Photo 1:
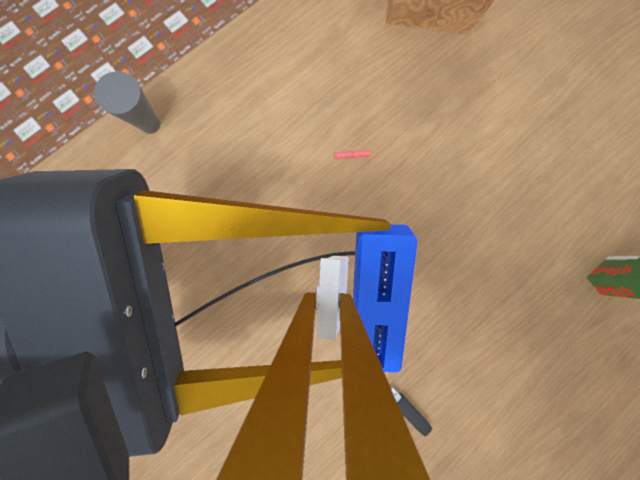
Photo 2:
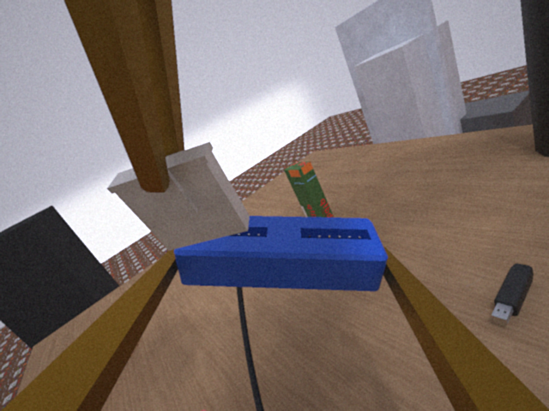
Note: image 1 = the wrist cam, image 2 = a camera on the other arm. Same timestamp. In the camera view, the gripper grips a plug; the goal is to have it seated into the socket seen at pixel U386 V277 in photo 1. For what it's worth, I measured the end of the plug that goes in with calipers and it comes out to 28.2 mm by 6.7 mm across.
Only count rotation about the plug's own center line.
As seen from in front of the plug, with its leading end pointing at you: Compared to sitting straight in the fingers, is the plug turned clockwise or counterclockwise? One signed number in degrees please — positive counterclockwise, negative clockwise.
2

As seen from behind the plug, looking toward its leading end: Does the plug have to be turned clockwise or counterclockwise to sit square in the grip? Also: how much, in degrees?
2° counterclockwise

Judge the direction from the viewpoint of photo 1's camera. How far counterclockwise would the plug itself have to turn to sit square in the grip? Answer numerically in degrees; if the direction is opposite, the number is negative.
2
